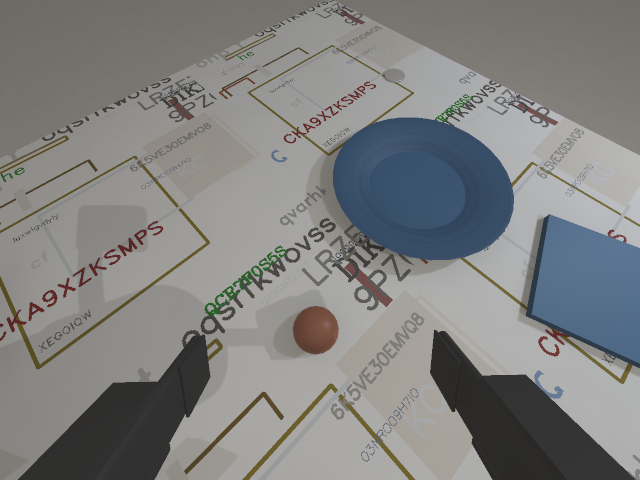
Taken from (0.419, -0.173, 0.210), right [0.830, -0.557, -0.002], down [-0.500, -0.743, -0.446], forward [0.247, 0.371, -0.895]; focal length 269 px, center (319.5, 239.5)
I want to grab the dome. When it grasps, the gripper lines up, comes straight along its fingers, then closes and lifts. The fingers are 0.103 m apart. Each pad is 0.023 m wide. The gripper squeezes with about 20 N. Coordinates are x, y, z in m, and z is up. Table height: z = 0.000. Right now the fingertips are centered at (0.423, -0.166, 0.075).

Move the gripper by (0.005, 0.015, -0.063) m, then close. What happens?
It slips out of the fingers as they lift.

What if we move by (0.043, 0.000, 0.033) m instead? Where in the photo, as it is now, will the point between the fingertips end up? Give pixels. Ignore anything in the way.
(412, 280)

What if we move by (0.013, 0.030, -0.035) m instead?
(311, 302)

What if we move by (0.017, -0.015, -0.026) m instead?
(361, 363)

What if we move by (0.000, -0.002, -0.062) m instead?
(322, 363)

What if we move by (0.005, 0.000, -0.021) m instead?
(327, 350)

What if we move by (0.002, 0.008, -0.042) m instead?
(315, 344)

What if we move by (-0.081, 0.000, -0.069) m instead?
(210, 441)
